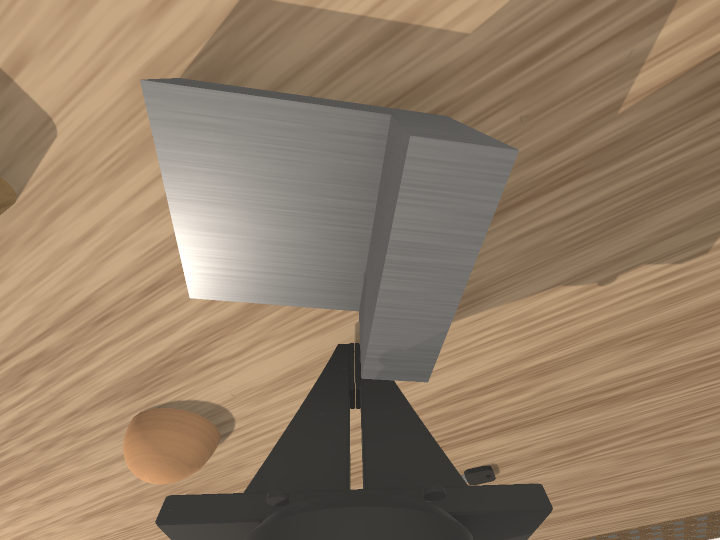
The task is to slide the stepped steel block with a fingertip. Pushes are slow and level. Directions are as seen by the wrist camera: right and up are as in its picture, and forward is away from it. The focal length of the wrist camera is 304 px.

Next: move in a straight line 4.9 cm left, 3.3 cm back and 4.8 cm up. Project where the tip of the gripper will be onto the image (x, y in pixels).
[197, 229]

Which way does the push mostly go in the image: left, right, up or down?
left

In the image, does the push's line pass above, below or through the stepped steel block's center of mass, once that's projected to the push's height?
Below it

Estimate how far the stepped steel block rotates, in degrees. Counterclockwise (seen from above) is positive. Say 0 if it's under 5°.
-30

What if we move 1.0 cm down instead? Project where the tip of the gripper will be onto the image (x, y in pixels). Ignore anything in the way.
[354, 375]
